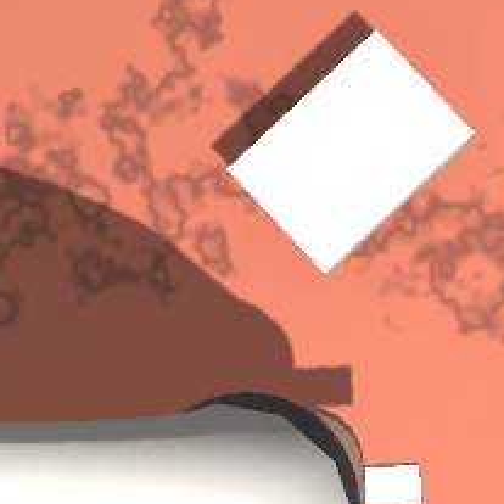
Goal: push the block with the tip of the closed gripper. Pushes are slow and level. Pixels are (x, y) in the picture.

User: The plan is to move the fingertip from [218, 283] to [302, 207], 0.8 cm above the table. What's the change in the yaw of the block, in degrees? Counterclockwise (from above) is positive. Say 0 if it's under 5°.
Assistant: 0
